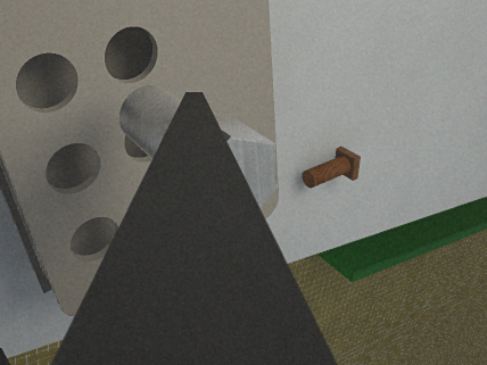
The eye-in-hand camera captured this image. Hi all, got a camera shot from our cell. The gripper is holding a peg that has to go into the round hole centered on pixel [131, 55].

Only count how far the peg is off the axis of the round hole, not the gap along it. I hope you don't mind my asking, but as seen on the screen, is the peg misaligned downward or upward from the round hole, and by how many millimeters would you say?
Downward, 11.5 mm
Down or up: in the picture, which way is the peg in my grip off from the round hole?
down
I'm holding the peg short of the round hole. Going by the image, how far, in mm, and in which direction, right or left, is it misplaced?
8.7 mm, left
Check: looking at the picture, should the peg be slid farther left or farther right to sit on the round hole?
Farther right
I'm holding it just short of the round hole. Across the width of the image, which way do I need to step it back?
To the right.
